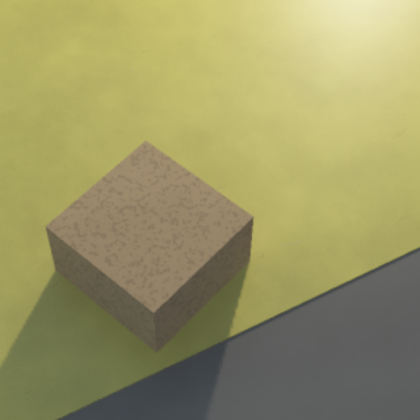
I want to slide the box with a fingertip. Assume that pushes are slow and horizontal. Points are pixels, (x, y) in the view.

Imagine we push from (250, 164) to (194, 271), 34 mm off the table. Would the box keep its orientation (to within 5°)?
No.
